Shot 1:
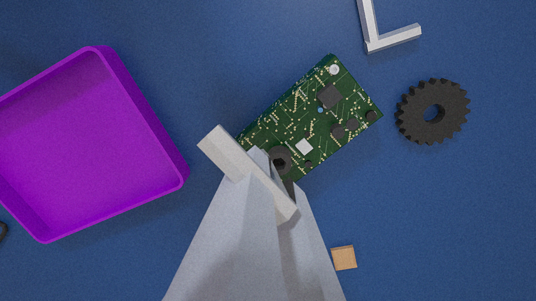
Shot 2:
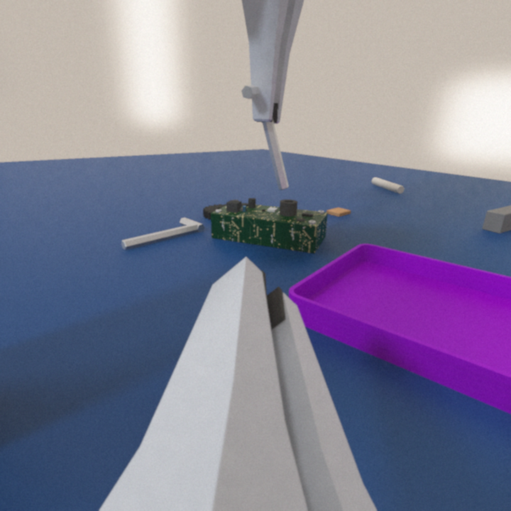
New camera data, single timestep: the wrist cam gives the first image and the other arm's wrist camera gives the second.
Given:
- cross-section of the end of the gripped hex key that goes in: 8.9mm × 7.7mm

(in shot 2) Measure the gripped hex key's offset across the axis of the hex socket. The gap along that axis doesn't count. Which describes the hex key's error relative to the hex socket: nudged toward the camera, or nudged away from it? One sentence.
It's nudged toward the camera.
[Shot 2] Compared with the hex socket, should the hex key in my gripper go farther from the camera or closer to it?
It should go farther from the camera.
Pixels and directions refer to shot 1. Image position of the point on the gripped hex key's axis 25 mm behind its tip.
[263, 165]
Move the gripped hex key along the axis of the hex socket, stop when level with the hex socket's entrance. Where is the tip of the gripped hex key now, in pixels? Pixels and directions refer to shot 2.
[283, 205]
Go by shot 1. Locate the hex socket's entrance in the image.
[278, 164]
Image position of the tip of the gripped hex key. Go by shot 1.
[260, 156]
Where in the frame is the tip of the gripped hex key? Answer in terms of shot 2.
[283, 188]
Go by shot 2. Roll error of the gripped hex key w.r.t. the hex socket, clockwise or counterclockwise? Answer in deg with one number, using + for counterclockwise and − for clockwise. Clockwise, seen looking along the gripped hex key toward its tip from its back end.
-1
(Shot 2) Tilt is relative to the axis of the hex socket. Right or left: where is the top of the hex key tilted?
left
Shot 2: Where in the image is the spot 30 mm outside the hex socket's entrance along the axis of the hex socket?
[290, 167]
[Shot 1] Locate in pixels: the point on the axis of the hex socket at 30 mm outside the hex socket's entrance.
[277, 189]
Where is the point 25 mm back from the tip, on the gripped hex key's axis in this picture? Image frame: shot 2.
[276, 158]
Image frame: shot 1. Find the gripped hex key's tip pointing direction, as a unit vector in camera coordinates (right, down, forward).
[-0.08, -0.15, 0.99]
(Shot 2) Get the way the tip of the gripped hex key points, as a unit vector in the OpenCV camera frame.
[0.26, 0.90, 0.35]
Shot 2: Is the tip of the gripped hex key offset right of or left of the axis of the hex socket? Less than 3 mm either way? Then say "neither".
Left
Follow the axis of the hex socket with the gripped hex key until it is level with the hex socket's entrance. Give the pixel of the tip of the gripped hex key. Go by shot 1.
[262, 146]
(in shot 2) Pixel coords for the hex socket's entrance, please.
[288, 201]
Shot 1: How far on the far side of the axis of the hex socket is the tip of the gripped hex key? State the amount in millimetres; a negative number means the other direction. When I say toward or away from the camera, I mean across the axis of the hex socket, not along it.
-10.5
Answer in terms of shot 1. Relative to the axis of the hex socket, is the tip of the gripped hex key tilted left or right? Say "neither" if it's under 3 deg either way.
Left
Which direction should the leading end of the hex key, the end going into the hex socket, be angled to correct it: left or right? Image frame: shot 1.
right
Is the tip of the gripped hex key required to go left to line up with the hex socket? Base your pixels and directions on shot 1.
No
